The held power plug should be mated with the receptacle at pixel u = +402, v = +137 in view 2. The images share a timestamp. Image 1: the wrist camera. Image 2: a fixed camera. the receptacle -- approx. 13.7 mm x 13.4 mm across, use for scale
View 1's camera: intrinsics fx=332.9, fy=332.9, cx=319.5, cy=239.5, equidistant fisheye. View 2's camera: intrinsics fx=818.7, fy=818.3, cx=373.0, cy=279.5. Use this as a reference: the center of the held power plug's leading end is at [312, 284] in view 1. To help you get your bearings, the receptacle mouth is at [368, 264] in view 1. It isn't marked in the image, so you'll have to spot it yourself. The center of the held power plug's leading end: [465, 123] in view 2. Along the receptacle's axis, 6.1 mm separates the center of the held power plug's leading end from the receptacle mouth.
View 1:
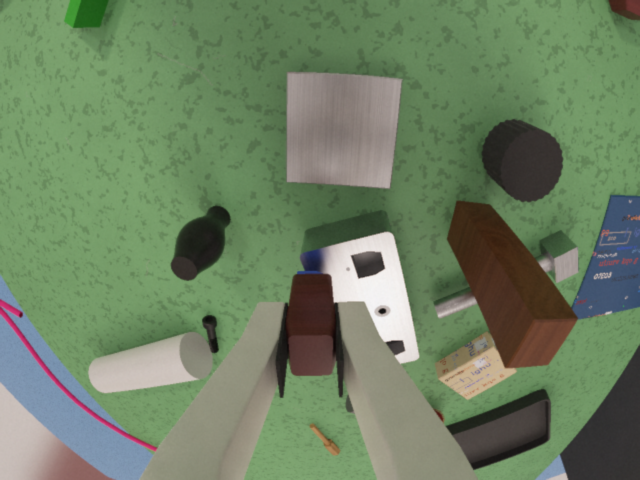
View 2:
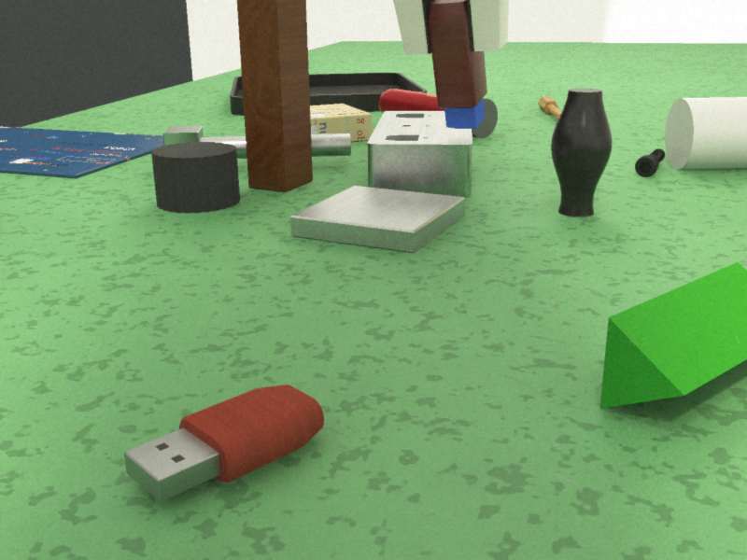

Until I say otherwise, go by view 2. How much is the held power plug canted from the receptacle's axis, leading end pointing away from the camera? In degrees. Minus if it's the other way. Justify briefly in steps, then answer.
If it were straight, the held power plug would be seen about 81° from end-on
It's seen about 72° from end-on
Its tail end leans 81 - 72 = 9° nearer to the camera, so its leading end points further from the camera
Answer: 9
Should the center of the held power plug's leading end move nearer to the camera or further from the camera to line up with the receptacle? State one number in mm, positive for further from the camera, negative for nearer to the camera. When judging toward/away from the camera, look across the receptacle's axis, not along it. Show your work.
View 2: leading end at [465, 123], receptacle at [402, 137]
View 1: leading end at [312, 284], receptacle at [368, 264]
Let g be the gap along the axis, d the offset away from view 2's camera, and s the offset to the right in view 2
s ≈ 25.5 mm
In view 2 it looks 5.6 mm out along the axis: 0.98 g + 0.18 d - 0.01 s = 5.6
In view 1 it looks 6.1 mm out along the axis: 0.57 g + 0.81 d + 0.14 s = 6.1
Solving: g = 6.2 mm, d = -1.2 mm
Answer: 1.2
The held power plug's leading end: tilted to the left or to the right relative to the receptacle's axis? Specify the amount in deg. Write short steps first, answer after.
Leading end at [465, 123]
30 mm back along its center line: [458, 49]
If it were straight, that would be at [467, 46]
The difference has a component of 9.5 px to the left
At about 2.57 px/mm, that's 9.5 / 2.57 = 3.7 mm
Its tail end leans asin(3.7 / 30) = 7° that way, so its leading end points to the right
Answer: 7° right
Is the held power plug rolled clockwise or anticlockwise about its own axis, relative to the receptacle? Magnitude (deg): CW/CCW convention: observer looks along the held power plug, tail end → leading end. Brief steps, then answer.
Across its leading end, its midline runs from [449, 123] to [480, 123]
Matched to the receptacle, that would run from [449, 125] to [481, 121]
So it's rolled about 17° clockwise
Answer: 17° clockwise
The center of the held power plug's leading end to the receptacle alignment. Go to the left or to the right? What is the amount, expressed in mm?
25.5 mm left
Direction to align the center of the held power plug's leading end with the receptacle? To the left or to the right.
left
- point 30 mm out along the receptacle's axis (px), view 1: [373, 310]
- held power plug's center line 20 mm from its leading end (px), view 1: [312, 308]
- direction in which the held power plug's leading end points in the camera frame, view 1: [-0.01, -0.34, 0.94]
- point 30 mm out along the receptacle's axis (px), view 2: [402, 62]
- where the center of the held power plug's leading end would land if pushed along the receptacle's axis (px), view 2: [464, 138]
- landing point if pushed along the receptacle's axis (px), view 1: [313, 276]
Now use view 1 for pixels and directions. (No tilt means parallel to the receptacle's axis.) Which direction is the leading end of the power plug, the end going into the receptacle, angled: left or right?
left
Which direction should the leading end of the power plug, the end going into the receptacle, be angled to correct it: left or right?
right
